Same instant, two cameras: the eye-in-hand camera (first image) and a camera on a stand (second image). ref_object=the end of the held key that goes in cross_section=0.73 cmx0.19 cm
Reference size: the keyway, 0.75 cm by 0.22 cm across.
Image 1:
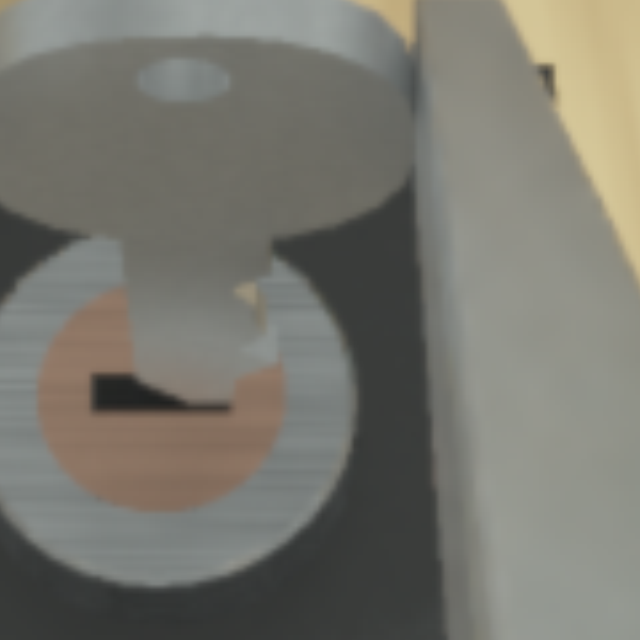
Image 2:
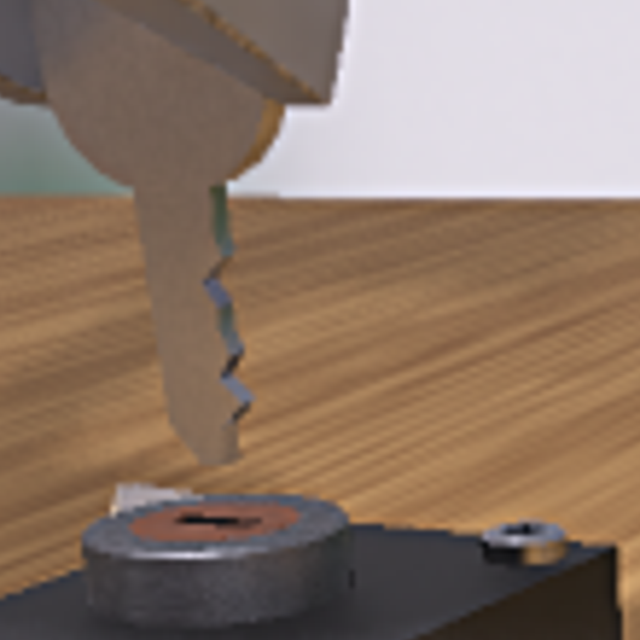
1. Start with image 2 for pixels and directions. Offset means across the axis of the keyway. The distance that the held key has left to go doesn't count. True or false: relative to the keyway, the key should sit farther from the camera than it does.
True
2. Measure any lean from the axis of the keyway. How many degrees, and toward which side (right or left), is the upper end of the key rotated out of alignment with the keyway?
3° to the left
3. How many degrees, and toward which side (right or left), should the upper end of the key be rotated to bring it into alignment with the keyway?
3° to the right
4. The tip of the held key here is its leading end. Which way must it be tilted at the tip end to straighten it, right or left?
left
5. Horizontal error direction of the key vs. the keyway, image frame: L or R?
R
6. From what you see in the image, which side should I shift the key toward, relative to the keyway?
The left
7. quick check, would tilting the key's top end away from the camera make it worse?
no
